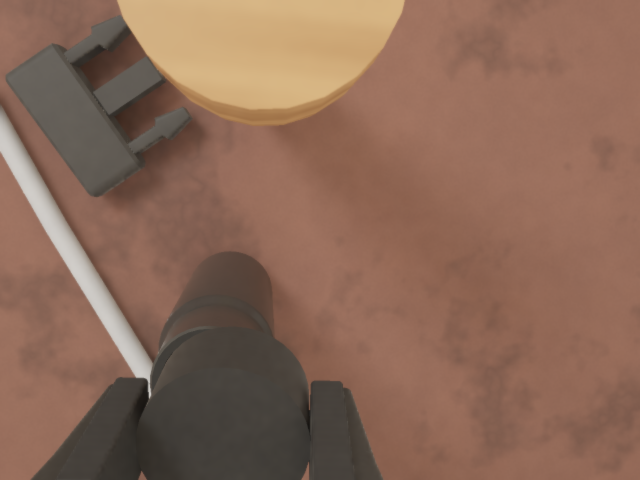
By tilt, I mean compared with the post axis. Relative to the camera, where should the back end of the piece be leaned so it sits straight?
Toward the camera

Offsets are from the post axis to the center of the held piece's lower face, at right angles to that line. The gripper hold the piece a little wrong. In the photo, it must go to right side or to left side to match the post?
Left side

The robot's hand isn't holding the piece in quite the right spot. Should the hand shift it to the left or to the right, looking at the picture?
It should shift it to the left.

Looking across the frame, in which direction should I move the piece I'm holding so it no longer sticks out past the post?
To the left.

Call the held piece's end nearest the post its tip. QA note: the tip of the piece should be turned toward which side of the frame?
Left

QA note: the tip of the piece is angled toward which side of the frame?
Right

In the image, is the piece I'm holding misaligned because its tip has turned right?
Yes
